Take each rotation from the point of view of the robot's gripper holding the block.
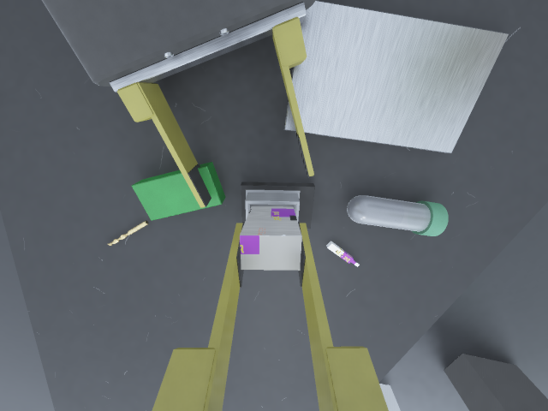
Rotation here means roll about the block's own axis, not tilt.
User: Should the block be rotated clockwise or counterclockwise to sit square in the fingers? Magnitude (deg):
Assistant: counterclockwise, 0.2°
